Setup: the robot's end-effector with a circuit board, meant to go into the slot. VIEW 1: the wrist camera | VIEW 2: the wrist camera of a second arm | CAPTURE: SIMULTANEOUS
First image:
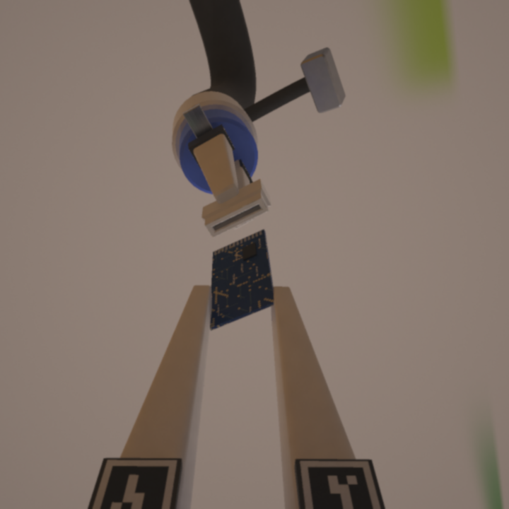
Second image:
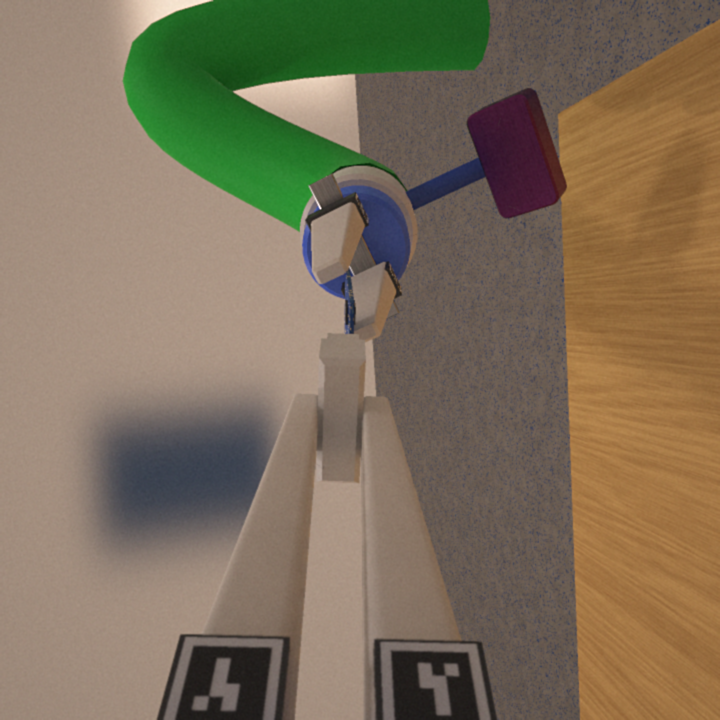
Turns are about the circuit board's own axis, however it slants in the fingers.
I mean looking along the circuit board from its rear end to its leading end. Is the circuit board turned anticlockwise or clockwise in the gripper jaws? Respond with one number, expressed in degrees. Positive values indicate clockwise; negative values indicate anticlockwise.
-28
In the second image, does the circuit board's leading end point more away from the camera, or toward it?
toward
